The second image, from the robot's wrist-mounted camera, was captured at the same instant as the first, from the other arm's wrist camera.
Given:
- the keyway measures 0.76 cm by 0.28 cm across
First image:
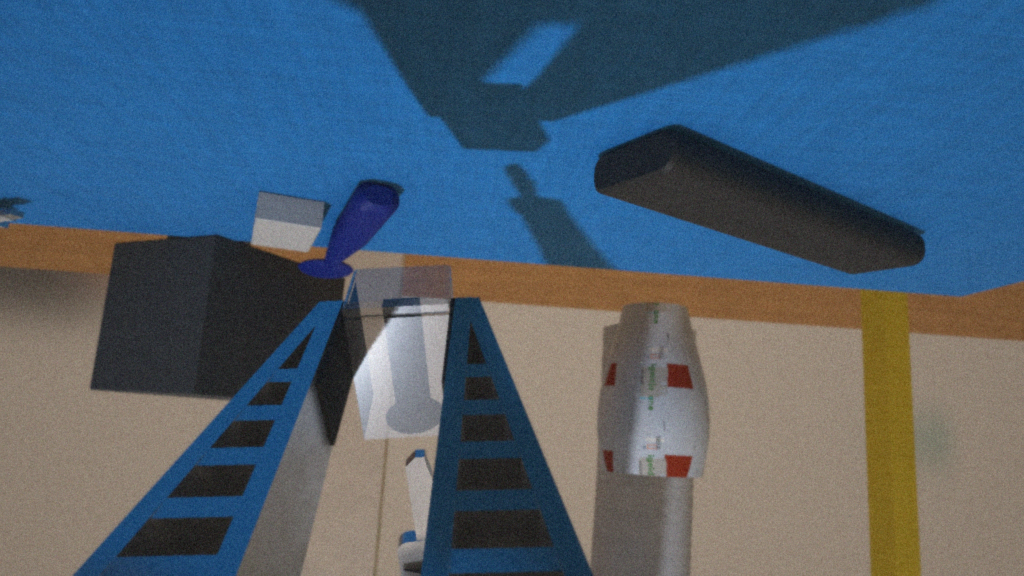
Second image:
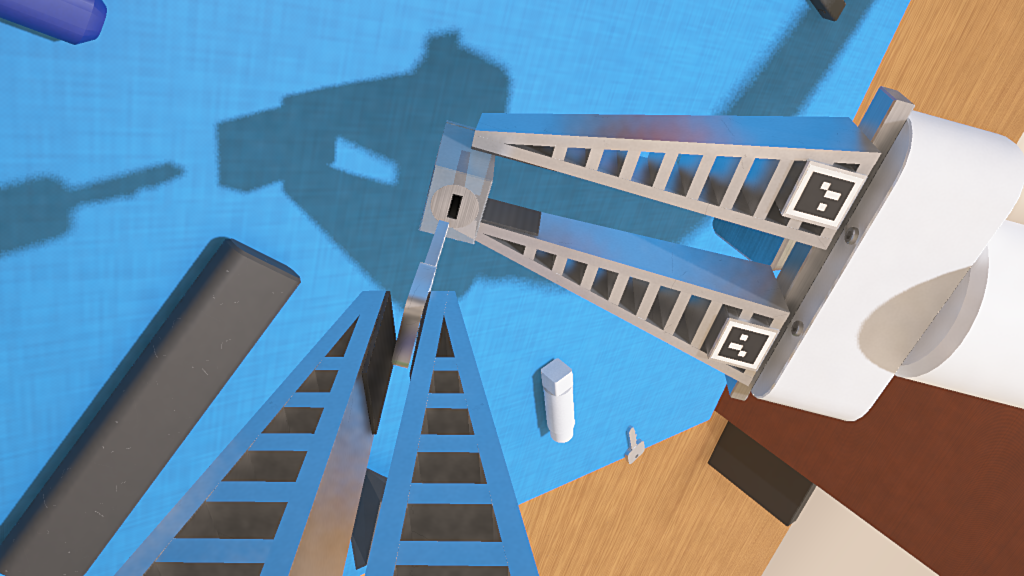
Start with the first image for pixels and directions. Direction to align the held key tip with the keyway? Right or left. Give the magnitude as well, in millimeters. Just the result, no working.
0.0 mm
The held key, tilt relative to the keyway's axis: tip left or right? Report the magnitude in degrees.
0°
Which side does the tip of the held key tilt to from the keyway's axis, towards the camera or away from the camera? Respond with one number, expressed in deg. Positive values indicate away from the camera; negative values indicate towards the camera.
-3
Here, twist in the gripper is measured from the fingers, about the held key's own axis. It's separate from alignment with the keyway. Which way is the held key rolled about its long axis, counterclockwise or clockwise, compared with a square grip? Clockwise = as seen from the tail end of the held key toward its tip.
clockwise
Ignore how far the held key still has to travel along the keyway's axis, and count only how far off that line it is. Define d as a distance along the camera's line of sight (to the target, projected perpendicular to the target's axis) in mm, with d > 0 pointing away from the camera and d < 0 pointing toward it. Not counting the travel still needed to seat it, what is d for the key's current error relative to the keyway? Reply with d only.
2.0
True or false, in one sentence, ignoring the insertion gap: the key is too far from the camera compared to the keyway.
True, it is too far from the camera.
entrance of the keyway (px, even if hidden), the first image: (415,414)
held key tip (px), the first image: (419,453)
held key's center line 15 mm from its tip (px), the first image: (425,496)
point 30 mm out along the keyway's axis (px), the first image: (426,508)
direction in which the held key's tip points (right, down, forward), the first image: [-0.03, -0.84, -0.53]
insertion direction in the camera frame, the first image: [-0.03, -0.87, -0.49]
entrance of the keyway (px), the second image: (454,206)
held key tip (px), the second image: (442,227)
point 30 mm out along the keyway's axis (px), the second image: (443,264)
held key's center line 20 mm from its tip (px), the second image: (429,268)
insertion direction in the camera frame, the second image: [0.02, -0.56, 0.83]
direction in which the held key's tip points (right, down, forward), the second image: [0.07, -0.54, 0.84]
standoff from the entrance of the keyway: 13.5 mm
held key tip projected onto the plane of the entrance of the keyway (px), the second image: (447,203)
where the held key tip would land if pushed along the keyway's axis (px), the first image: (414,409)
